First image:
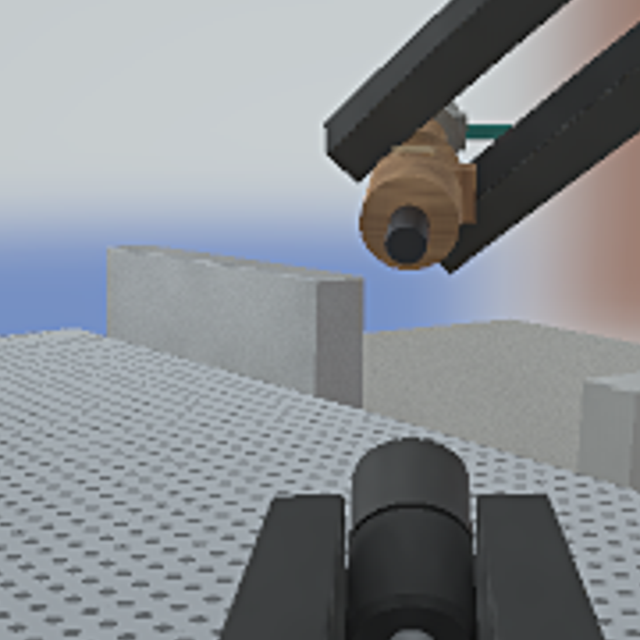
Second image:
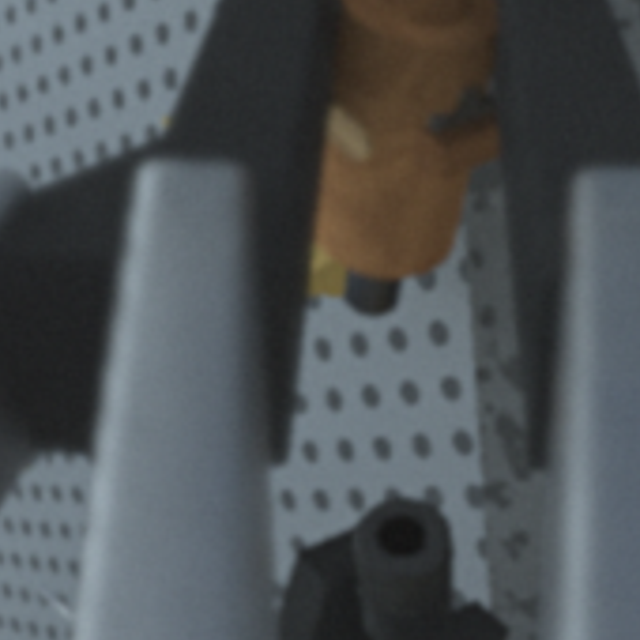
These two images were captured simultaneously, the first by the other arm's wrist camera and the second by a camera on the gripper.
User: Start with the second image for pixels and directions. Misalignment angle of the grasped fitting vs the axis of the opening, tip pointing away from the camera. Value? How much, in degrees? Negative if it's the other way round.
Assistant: -4

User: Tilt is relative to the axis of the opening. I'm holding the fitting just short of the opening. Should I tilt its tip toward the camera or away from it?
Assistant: Away from the camera.
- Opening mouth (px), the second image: [402, 535]
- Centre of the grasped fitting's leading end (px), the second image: [370, 299]
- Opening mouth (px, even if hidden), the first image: [410, 480]
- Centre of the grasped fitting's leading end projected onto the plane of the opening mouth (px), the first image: [405, 470]

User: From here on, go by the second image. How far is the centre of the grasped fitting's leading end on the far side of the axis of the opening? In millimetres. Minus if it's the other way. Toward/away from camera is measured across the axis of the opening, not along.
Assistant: -0.5
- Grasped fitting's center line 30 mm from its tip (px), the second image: [413, 62]
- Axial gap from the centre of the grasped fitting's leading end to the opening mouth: 47.9 mm
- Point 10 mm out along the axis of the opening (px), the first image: [410, 423]

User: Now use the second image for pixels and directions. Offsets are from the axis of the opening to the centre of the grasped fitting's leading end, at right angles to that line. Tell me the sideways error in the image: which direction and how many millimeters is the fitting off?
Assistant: Left, 1.5 mm
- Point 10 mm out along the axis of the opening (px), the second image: [399, 493]
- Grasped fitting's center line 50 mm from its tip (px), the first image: [420, 152]

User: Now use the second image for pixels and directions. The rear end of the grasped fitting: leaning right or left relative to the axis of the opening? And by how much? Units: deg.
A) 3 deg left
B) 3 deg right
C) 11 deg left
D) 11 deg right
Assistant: D

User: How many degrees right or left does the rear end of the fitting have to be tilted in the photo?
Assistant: 11° left.
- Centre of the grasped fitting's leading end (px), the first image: [405, 245]
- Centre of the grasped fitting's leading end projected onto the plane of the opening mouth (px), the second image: [391, 538]

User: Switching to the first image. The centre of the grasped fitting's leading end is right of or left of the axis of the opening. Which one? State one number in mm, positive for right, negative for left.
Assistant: -0.5
